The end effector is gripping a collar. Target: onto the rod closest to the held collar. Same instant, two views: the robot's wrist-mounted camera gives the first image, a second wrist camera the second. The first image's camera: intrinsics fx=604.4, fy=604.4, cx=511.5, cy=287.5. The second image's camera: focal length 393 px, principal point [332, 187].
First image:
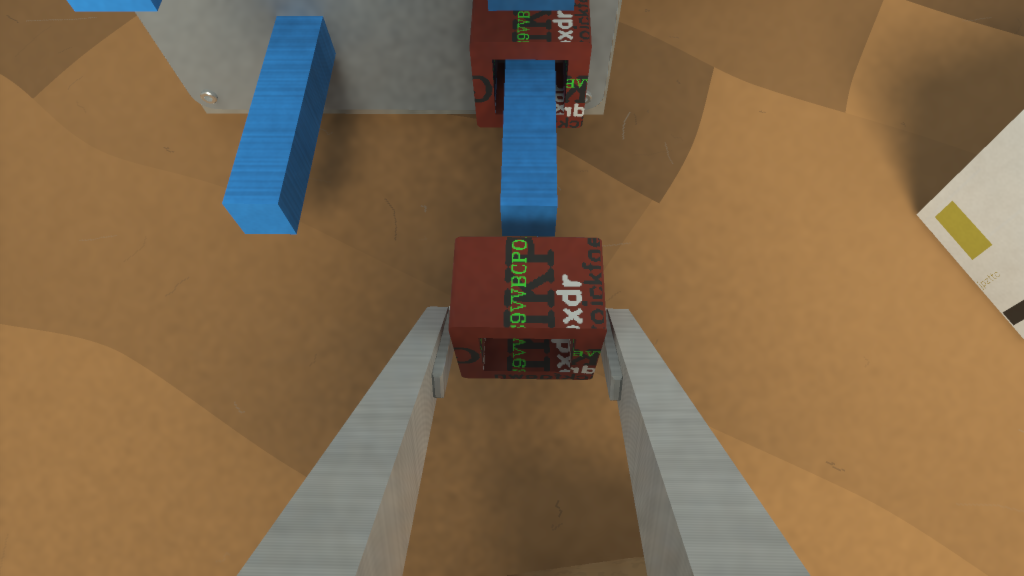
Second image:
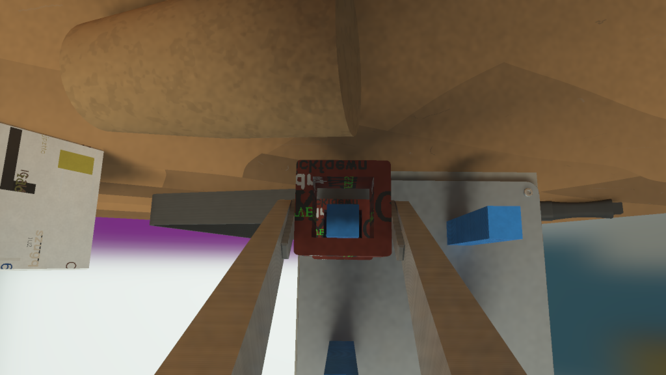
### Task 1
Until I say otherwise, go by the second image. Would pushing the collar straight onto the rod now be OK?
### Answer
Yes. It's lined up and straight, so push it straight on.
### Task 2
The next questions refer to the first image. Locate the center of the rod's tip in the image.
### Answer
[528, 221]
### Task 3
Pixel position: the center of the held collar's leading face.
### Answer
[527, 271]
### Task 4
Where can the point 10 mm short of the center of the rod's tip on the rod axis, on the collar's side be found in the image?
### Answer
[528, 265]
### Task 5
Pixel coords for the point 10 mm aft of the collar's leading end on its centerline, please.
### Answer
[527, 319]
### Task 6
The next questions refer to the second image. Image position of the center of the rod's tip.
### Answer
[342, 220]
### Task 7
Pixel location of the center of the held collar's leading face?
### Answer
[342, 214]
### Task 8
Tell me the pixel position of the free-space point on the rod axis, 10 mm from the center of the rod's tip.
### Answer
[342, 216]
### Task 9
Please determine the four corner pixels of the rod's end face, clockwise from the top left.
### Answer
[326, 203], [359, 204], [358, 236], [326, 236]
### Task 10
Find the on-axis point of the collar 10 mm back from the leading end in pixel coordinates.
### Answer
[343, 210]
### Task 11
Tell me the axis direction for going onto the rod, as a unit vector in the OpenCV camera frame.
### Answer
[0.02, 0.18, 0.98]
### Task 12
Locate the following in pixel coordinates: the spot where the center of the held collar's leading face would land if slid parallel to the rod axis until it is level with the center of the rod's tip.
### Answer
[342, 218]
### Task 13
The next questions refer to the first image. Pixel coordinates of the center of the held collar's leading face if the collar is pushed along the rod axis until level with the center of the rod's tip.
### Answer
[528, 223]
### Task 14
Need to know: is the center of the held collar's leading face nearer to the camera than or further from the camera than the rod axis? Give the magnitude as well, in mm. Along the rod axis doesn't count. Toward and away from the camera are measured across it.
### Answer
0.6 mm further
